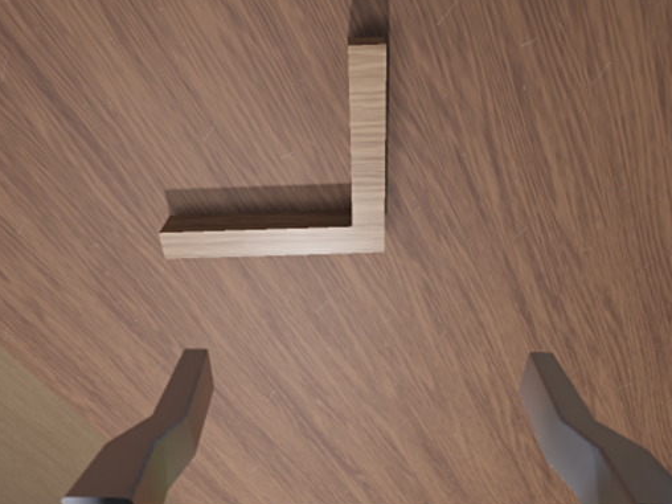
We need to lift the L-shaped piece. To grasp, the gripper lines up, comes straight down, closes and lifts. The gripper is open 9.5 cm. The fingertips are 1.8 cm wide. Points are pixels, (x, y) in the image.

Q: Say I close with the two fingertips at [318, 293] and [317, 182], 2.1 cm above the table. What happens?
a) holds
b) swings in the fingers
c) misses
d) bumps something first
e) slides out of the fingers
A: a
